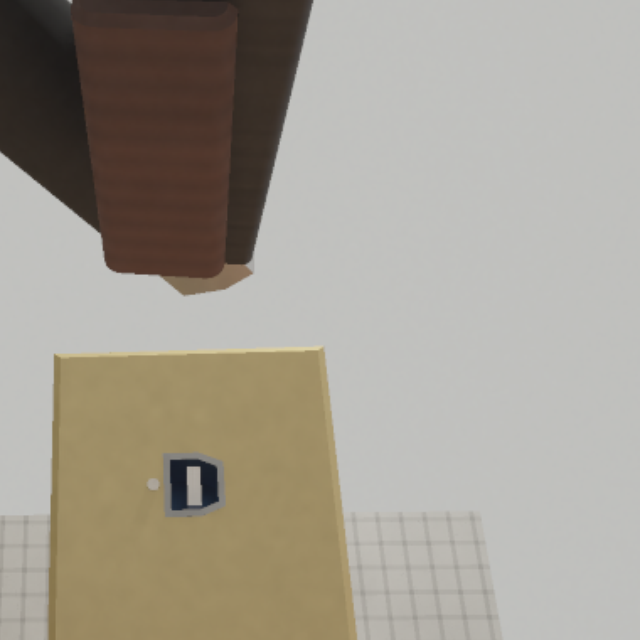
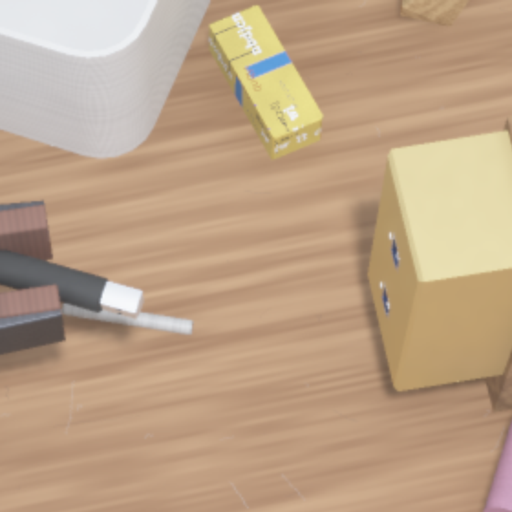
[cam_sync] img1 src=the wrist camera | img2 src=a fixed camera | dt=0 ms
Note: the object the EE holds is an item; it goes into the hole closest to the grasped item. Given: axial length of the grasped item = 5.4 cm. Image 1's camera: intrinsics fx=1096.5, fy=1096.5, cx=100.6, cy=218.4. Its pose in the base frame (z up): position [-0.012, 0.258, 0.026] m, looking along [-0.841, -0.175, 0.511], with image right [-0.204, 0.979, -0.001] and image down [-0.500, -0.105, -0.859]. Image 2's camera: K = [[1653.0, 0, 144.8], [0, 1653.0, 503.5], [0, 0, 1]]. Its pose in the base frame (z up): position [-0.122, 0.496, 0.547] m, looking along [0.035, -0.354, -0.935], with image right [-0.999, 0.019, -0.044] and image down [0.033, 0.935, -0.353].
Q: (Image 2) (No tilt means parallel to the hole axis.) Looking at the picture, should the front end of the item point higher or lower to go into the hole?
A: higher
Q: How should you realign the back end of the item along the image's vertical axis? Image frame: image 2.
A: Tilt it down
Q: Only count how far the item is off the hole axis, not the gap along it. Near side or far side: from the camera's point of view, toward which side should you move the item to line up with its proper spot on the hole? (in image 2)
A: Near side
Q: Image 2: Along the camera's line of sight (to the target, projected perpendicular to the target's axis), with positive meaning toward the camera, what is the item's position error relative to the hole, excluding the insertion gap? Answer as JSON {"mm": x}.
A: {"mm": -1.7}
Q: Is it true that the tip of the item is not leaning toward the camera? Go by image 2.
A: No
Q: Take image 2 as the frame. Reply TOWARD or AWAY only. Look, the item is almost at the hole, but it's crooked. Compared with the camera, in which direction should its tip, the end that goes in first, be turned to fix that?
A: AWAY
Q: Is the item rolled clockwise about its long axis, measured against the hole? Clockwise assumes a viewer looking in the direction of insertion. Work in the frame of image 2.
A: Yes
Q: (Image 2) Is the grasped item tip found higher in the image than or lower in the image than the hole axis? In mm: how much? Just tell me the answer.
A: 3.3 mm lower
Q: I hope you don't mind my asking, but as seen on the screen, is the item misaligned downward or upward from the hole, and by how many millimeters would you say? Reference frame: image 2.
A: Downward, 3.3 mm
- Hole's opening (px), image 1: [194, 484]
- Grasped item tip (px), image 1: [221, 253]
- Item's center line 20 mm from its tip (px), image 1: [113, 153]
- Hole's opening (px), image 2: [395, 254]
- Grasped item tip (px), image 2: [139, 306]
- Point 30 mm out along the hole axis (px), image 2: [302, 269]
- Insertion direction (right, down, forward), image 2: [0.99, -0.16, 0.01]
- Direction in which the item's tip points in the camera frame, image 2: [0.95, 0.29, -0.15]
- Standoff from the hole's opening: 82.9 mm
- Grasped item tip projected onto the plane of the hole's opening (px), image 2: [395, 264]
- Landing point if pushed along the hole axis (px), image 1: [208, 502]
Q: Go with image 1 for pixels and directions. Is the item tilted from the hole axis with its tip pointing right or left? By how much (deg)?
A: 28 degrees right
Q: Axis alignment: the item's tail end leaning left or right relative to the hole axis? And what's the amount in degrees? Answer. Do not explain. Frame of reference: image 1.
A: 28 degrees left
